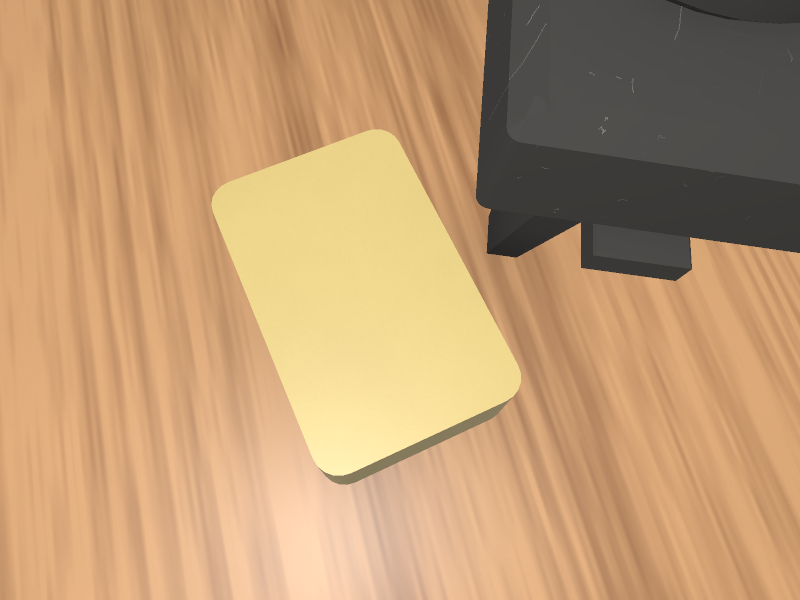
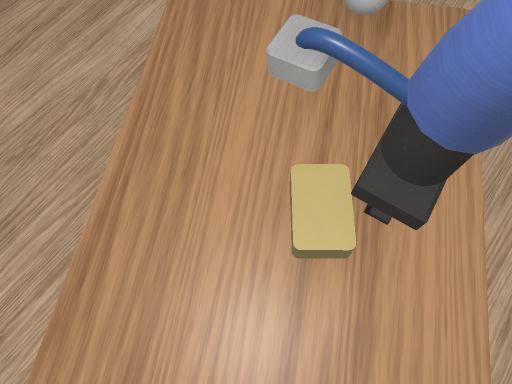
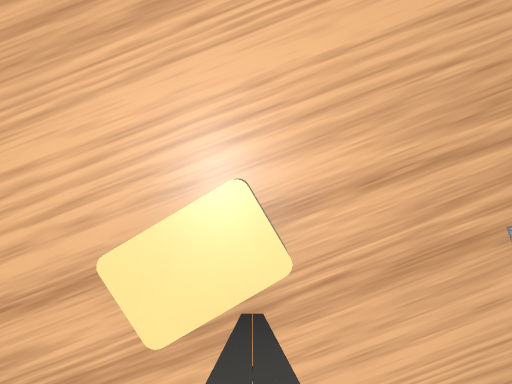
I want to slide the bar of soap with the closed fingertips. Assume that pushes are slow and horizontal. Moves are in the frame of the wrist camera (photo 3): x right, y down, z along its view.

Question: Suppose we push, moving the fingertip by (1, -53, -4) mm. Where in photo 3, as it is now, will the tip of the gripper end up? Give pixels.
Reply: (253, 230)

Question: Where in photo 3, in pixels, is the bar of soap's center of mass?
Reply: (199, 258)

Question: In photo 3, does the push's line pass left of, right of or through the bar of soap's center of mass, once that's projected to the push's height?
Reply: Right of it

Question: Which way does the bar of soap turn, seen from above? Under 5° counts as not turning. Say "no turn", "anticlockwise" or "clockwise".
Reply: anticlockwise

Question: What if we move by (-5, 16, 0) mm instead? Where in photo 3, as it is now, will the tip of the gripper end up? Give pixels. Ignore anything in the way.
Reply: (243, 346)

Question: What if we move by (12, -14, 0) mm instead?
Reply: (271, 295)

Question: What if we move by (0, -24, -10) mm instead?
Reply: (251, 285)

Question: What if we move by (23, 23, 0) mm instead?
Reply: (290, 357)
